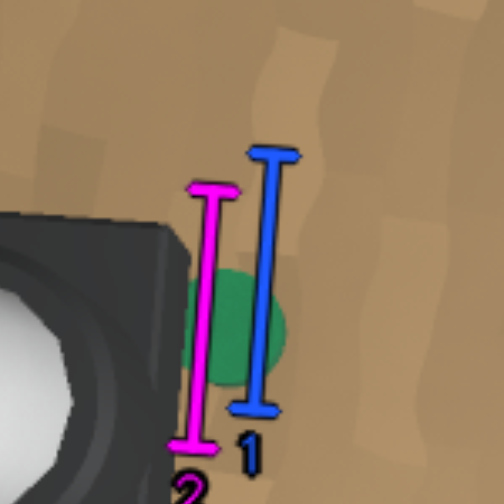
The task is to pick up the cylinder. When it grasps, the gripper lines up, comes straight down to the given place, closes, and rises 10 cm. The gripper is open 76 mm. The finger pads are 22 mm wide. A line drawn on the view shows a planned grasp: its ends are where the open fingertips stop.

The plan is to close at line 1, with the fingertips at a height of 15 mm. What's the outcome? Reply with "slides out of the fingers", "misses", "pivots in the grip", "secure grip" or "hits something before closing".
secure grip
